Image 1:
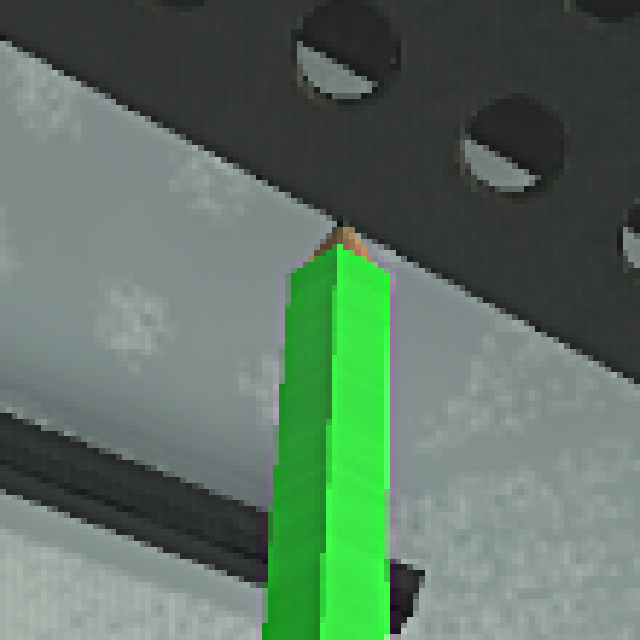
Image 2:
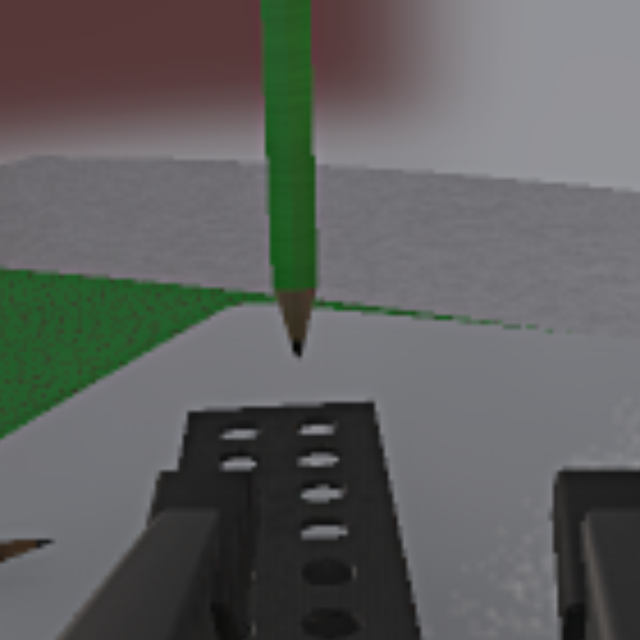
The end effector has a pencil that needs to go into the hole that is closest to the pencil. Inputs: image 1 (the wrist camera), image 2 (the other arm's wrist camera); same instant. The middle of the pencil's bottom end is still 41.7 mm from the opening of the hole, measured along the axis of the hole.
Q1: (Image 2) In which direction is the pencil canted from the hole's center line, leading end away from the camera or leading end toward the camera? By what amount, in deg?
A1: 0°
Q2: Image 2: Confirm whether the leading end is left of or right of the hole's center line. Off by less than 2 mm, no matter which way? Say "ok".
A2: Left
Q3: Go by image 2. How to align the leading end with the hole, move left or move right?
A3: Right
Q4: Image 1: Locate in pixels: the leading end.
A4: (343, 224)
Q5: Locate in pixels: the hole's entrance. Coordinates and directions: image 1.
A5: (345, 53)
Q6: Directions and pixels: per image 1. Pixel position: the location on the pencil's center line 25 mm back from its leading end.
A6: (336, 382)
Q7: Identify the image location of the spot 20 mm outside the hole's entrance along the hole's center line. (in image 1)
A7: (341, 147)
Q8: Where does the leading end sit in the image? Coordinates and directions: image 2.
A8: (298, 357)
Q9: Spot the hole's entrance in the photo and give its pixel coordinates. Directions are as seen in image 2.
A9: (327, 571)
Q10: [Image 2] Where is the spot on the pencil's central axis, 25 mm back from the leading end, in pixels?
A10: (292, 211)
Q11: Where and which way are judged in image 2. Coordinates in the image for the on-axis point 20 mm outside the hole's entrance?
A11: (322, 471)
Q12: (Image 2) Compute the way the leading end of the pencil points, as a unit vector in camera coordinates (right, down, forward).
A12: [0.00, 0.89, 0.46]
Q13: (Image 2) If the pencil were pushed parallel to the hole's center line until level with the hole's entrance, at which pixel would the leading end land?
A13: (310, 575)
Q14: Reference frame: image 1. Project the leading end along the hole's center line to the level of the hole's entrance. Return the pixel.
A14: (351, 17)
